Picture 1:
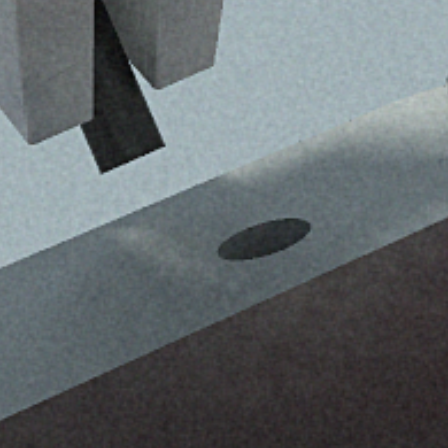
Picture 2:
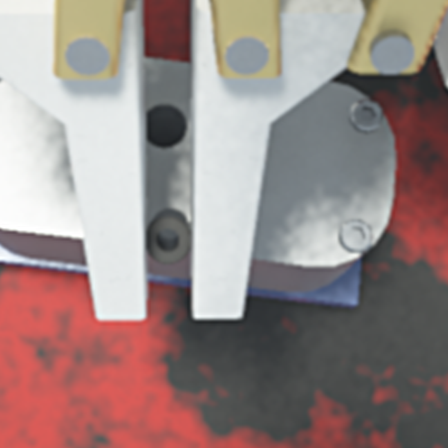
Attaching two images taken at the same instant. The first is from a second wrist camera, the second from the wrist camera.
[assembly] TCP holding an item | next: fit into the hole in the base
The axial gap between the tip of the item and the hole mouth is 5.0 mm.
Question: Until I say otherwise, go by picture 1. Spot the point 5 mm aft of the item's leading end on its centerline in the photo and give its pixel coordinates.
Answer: [110, 107]
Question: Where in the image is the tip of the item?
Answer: [133, 160]
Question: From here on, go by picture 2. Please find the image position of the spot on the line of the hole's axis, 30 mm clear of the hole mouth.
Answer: [163, 57]
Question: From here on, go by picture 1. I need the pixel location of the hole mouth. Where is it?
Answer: [264, 239]
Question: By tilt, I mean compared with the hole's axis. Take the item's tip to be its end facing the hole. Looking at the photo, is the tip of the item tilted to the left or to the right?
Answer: To the right.
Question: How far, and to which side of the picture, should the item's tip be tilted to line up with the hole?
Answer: 5.6° to the left
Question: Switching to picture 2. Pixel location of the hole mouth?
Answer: [164, 126]
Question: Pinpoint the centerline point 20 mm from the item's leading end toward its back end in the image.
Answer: [168, 239]
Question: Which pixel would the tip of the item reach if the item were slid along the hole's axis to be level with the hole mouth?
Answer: [170, 234]
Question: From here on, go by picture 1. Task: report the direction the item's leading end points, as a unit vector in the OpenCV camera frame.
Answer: [0.40, 0.91, -0.14]
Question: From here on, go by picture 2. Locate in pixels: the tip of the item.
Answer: [170, 228]
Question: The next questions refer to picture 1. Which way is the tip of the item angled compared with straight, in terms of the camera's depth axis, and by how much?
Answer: Toward the camera, 14.9°
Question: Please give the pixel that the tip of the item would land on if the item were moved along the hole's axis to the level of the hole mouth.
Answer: [150, 212]
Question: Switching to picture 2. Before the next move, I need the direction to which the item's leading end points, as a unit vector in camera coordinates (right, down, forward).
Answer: [-0.02, -0.04, 1.00]
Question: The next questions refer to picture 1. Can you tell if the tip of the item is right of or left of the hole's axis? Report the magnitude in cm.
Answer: Left, 0.8 cm
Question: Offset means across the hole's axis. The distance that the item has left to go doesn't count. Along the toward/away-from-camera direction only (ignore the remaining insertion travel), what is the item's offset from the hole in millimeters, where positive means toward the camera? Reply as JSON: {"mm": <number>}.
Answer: {"mm": -16}
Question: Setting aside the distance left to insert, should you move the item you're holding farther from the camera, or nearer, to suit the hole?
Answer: Nearer
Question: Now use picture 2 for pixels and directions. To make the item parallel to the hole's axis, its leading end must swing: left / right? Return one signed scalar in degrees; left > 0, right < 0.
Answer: 0.8
